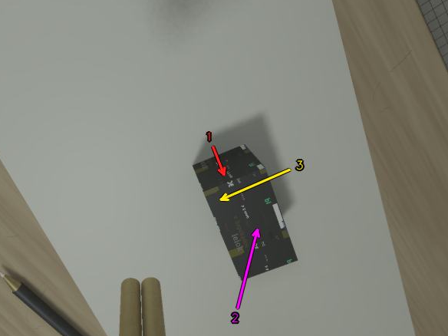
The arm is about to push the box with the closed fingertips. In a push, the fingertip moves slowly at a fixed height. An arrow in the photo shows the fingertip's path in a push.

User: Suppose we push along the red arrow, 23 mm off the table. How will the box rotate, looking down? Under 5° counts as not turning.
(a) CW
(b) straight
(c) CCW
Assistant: b
